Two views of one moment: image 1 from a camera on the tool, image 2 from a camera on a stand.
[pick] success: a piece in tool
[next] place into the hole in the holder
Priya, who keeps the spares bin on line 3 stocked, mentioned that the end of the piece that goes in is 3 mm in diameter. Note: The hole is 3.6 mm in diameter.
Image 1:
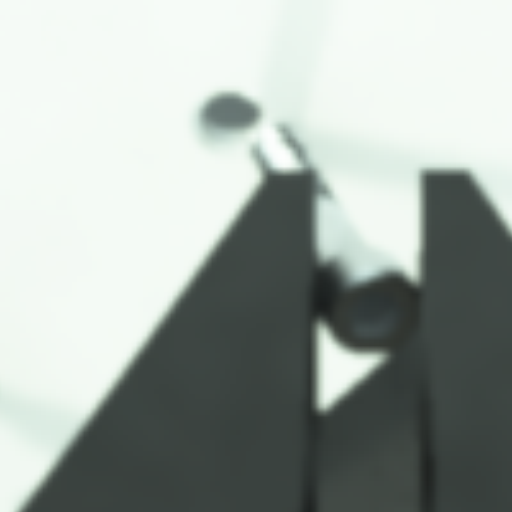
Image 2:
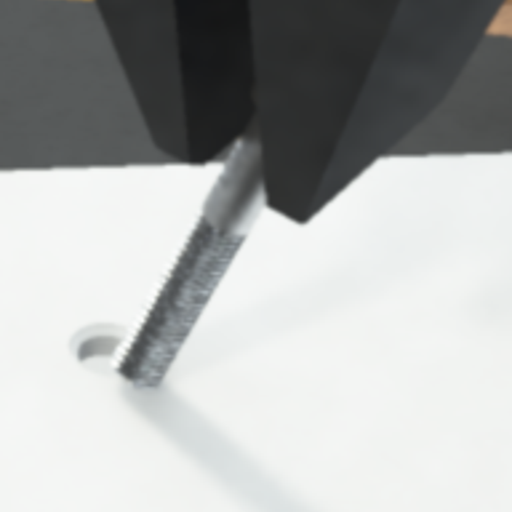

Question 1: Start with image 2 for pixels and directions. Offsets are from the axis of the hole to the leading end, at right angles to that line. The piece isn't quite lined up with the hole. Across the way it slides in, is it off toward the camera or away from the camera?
toward
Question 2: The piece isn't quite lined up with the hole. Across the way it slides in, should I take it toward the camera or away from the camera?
away
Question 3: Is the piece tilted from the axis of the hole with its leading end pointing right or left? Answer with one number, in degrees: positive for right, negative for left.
-18.7
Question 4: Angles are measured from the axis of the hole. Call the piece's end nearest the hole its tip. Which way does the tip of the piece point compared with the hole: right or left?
Left
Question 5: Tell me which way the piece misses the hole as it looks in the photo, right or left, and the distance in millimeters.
Right, 1.4 millimeters
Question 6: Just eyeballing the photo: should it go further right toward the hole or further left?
It should go further left.
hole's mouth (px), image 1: (230,123)
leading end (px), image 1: (273,146)
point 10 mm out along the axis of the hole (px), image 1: (219,226)
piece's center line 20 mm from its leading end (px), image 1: (362,293)
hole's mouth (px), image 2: (111,349)
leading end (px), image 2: (135,371)
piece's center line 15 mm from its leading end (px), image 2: (254,169)
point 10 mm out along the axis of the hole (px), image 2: (128,205)
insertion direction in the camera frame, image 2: [-0.01, 0.87, 0.50]
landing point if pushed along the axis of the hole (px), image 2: (134,379)
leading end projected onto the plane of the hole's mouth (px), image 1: (274,140)
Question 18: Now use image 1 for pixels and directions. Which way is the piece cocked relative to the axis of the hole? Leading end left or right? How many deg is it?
left, 13.1 deg
